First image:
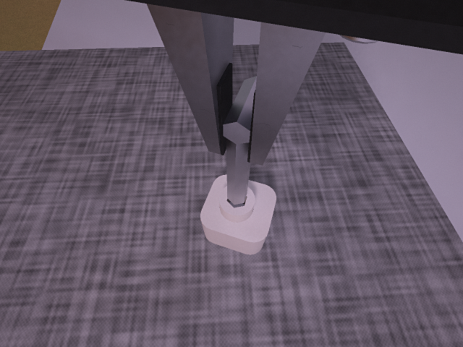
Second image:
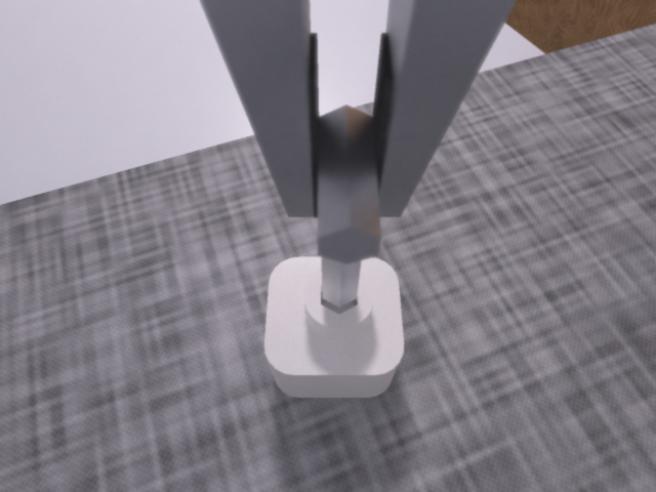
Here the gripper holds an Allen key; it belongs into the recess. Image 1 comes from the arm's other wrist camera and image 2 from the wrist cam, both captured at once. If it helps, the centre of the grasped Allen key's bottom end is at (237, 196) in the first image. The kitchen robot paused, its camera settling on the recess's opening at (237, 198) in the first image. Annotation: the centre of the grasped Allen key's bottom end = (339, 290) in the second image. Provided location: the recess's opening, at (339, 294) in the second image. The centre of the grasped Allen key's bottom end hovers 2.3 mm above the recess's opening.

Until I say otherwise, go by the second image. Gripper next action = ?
It's lined up and straight, so guide it straight in.
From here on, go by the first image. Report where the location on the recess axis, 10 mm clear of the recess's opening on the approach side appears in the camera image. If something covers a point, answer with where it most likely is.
(237, 188)
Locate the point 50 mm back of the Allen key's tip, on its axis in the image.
(241, 117)
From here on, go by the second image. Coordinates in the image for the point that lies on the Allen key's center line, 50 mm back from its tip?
(346, 140)
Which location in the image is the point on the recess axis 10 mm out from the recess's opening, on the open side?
(340, 275)
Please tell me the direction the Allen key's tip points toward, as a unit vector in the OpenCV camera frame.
[0.00, 0.52, 0.86]
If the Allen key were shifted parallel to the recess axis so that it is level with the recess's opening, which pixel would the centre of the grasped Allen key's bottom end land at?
(339, 294)
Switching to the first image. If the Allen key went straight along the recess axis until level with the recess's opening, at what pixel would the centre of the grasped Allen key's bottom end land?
(236, 198)
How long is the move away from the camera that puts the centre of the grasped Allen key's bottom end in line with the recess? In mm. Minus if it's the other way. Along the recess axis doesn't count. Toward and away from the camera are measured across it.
0.1
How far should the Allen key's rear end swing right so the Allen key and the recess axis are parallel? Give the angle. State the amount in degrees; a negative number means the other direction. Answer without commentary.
0
